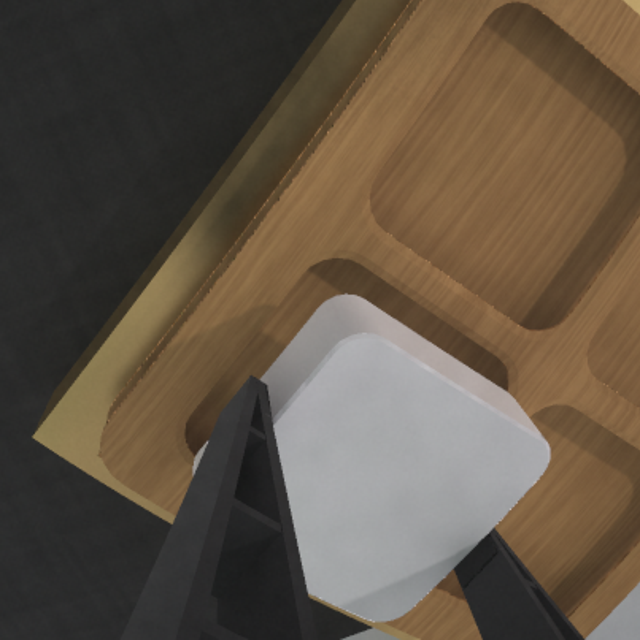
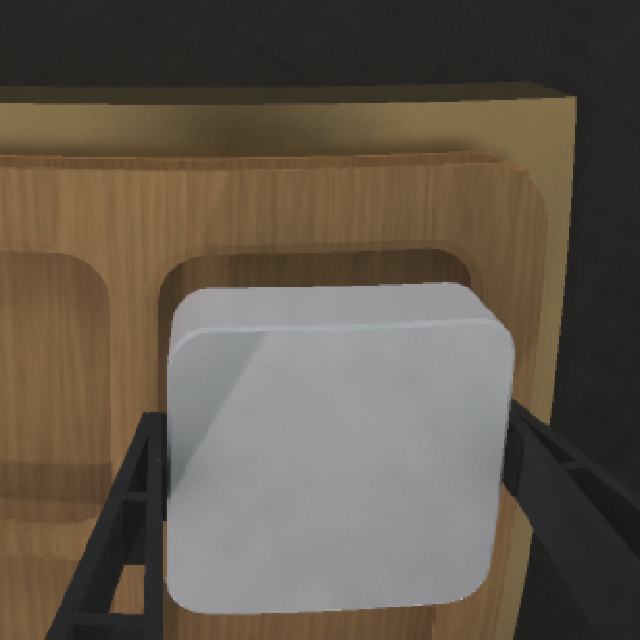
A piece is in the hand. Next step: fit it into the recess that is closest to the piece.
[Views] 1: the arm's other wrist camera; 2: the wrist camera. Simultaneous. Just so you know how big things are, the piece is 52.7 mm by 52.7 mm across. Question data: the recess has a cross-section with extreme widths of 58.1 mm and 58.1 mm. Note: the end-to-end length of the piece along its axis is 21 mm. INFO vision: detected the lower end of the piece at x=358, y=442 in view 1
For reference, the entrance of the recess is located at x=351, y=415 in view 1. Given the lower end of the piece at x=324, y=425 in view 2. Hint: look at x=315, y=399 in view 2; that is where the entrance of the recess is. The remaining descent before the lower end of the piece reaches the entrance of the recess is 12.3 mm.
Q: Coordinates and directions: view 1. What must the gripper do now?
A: Swing the piece's back end 2° nearer to the camera, pivoting on its leading end. Then slide it straight in.

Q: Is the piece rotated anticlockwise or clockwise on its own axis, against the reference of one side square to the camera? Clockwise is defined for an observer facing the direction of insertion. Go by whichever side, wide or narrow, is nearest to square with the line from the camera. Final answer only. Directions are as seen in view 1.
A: Anticlockwise

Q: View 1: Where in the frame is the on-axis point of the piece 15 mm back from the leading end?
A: x=371, y=480

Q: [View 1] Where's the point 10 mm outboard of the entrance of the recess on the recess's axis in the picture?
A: x=358, y=435

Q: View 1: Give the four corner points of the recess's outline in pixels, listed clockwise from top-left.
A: x=328, y=242, x=526, y=376, x=368, y=556, x=168, y=443

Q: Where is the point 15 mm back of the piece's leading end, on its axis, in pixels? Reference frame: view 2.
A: x=335, y=464

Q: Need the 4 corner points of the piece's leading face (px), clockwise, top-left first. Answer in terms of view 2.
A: x=176, y=290, x=478, y=282, x=454, y=537, x=174, y=548

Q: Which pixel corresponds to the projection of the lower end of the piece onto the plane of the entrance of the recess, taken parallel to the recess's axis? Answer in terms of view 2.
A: x=315, y=397

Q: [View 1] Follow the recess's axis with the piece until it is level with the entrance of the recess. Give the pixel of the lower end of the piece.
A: x=349, y=417
